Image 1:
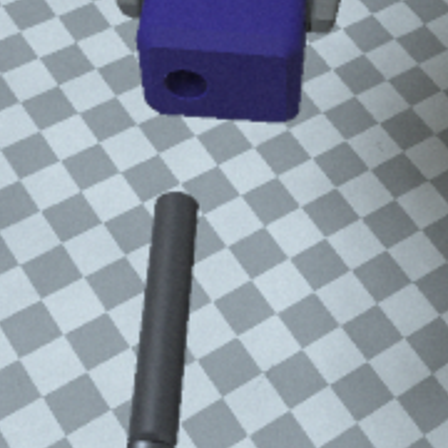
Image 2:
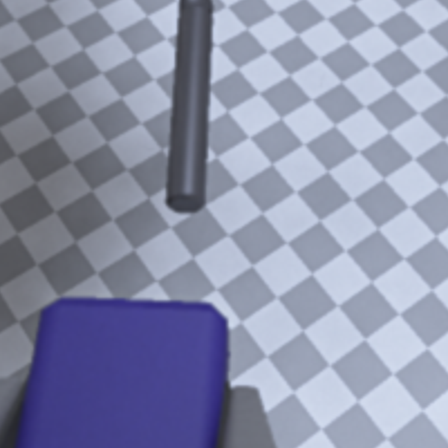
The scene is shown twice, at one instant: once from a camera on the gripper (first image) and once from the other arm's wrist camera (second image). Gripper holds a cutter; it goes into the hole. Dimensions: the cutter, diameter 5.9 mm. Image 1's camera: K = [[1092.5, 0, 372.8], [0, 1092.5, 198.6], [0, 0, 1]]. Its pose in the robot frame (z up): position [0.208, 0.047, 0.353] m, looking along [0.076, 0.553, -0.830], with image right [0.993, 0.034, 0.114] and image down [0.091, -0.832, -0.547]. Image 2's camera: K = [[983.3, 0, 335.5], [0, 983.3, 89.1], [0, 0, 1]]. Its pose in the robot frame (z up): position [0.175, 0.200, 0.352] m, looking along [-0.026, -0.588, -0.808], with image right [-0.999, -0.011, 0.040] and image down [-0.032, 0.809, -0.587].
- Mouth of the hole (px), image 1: (185, 85)
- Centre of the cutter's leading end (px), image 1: (177, 201)
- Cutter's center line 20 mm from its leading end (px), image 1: (164, 330)
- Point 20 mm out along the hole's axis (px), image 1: (166, 197)
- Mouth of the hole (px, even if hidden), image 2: (178, 322)
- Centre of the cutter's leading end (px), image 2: (185, 206)
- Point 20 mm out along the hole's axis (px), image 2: (193, 189)
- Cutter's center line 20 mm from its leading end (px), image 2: (191, 93)
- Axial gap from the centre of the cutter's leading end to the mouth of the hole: 19 mm
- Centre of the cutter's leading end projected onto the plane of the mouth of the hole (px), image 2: (171, 329)
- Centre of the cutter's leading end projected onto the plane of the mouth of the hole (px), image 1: (194, 98)
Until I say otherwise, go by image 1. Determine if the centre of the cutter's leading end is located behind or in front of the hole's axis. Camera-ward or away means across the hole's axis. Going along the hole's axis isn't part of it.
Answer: Behind
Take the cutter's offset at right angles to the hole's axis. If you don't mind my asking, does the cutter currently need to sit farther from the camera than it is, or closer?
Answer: closer
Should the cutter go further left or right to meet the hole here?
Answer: left
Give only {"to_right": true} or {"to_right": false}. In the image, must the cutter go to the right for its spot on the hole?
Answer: {"to_right": false}
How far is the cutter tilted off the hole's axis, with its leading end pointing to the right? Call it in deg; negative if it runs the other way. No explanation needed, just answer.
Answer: -3
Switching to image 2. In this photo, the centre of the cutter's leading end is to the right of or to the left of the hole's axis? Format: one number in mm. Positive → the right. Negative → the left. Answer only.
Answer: -1
